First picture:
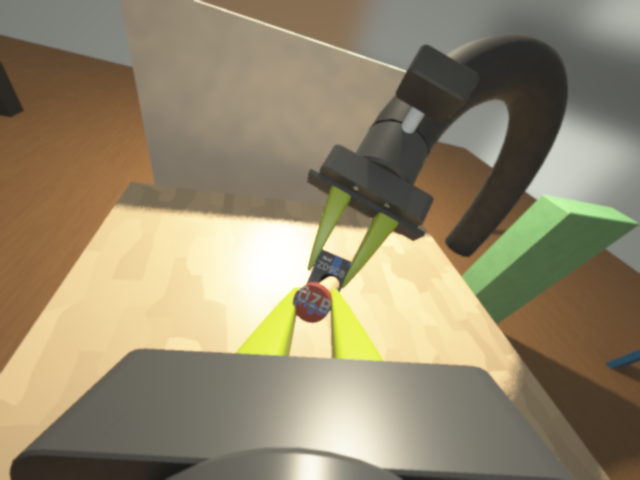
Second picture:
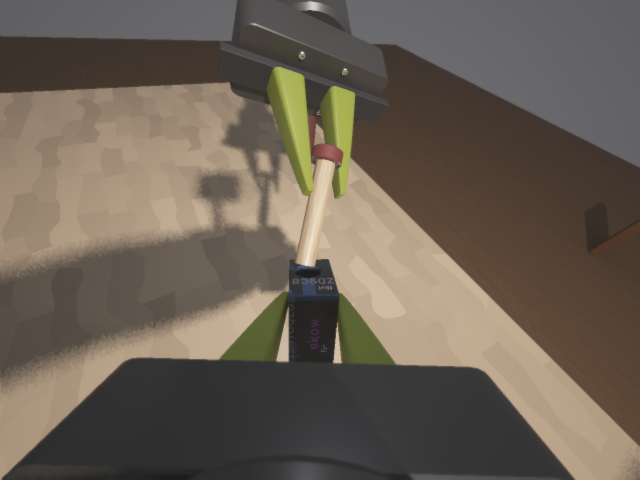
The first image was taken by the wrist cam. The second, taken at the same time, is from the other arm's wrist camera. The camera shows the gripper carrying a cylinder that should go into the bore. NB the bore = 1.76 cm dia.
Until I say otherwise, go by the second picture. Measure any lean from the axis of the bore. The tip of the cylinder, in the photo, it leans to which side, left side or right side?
left
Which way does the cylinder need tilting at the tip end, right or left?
Right
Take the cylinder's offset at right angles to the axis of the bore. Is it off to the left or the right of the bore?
left
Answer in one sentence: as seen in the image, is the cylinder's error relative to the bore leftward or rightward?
Its error is leftward.
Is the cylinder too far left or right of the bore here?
left
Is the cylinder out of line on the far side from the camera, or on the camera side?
On the far side from the camera, 1.6 mm.
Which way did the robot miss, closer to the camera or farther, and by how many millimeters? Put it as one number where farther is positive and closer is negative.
+1.6 mm
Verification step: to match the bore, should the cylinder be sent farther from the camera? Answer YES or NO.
NO
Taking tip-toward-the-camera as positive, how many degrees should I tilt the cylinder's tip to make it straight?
-25 degrees
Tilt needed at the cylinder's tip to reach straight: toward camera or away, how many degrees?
Away, 25°
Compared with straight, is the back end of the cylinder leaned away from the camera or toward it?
Away from the camera
